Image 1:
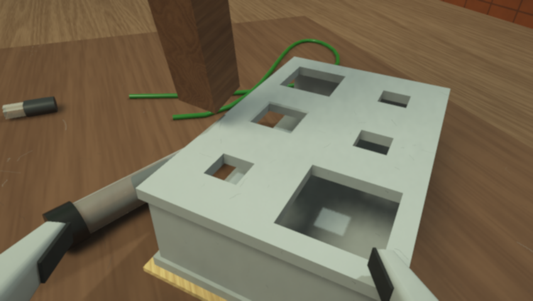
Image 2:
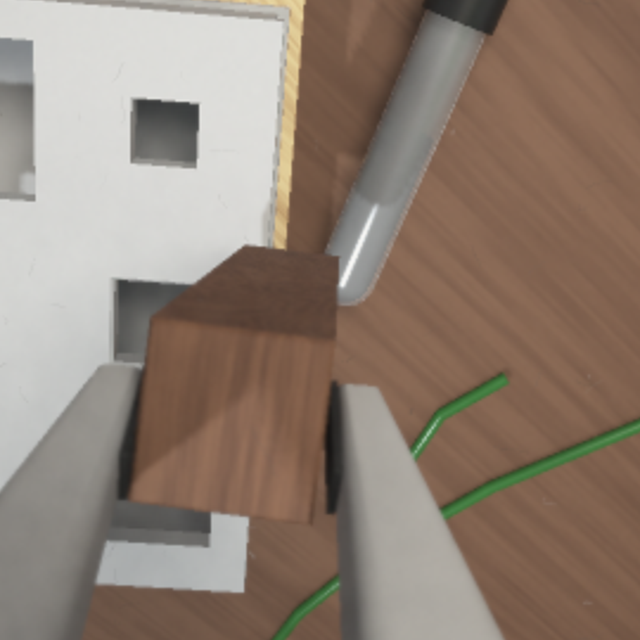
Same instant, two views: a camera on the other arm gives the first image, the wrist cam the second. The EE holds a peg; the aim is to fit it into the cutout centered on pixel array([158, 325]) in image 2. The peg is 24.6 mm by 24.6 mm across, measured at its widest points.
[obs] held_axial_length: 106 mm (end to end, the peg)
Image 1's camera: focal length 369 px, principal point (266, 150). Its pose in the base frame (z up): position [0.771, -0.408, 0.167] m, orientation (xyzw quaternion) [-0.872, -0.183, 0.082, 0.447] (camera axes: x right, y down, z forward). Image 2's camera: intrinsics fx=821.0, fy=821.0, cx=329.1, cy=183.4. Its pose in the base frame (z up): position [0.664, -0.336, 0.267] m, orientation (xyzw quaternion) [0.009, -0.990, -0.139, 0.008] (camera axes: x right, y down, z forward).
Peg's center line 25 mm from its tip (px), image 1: (201, 56)
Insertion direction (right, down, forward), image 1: [-0.02, 0.81, 0.59]
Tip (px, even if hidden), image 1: (210, 93)

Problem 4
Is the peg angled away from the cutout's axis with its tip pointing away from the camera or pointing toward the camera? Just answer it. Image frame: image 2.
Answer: Away

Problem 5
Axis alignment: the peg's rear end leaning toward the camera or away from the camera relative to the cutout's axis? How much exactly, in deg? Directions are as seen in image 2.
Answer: 14 deg toward
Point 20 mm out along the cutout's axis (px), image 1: (280, 84)
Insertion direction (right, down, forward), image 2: [-0.01, -0.28, 0.96]

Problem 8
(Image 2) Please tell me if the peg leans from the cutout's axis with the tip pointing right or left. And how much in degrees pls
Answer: 6 deg right

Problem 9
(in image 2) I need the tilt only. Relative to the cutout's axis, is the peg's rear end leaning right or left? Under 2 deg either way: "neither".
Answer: Left
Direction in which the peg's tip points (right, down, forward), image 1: [0.05, 0.64, 0.77]
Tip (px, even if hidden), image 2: (286, 297)
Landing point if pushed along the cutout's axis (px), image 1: (211, 114)

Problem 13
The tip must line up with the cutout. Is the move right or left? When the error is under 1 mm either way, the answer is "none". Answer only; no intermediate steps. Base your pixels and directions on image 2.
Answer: Left

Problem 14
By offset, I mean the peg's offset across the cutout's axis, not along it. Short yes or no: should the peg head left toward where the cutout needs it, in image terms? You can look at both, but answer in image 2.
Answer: Yes
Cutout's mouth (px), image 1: (279, 116)
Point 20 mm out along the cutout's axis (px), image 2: (143, 360)

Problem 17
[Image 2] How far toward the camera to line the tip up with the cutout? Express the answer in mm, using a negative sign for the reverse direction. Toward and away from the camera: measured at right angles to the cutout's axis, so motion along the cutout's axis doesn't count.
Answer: -24

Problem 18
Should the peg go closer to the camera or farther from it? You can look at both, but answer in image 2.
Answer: Farther
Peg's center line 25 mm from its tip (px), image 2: (279, 314)

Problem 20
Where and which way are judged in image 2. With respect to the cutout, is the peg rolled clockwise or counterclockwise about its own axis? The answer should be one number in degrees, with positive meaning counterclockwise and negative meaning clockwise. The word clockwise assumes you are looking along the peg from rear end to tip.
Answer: -2
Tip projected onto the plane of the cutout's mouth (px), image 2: (288, 277)
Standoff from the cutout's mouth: 14 mm
